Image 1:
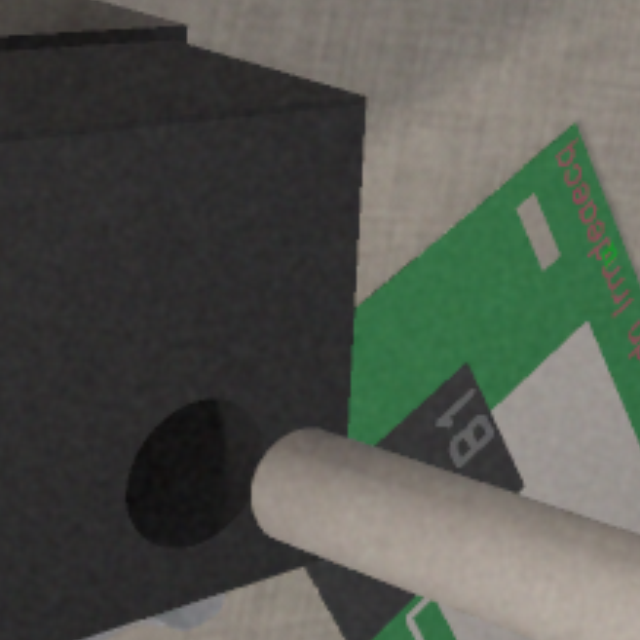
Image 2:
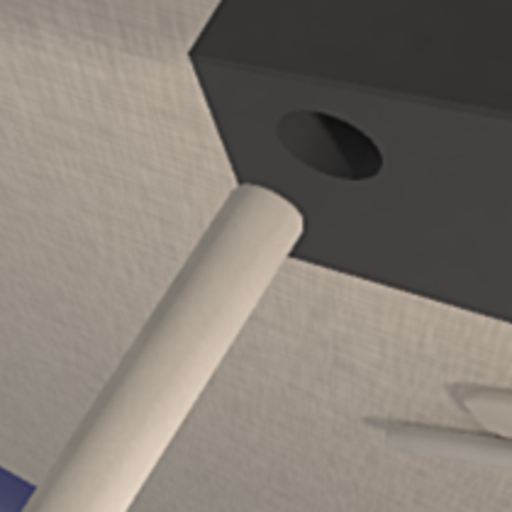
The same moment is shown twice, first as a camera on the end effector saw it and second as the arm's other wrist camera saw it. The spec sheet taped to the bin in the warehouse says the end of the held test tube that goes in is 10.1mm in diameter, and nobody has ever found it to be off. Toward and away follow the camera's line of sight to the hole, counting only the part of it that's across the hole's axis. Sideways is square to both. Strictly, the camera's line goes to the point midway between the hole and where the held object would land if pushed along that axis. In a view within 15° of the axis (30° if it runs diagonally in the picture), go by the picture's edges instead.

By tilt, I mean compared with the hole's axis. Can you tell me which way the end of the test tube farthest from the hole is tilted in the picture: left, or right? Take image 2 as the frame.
Left

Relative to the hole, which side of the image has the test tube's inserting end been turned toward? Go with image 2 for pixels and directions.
Right

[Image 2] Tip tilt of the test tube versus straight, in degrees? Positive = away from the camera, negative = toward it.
-5°

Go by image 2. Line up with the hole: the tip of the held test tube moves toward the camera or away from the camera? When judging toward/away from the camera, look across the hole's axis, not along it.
toward

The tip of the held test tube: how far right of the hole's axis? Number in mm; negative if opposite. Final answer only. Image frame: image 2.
-2.7
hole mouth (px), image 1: (196, 473)
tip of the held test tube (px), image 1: (292, 481)
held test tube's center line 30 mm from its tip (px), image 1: (529, 566)
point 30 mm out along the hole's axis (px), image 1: (390, 586)
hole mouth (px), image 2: (328, 145)
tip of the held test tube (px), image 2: (269, 205)
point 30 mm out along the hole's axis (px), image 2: (222, 338)
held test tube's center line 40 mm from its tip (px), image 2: (101, 467)
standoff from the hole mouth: 9.9 mm
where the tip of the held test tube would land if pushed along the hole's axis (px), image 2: (302, 146)
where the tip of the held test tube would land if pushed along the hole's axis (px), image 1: (233, 448)

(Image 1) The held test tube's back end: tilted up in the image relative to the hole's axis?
yes

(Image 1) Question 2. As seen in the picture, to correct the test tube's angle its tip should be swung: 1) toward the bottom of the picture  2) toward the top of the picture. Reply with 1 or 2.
2
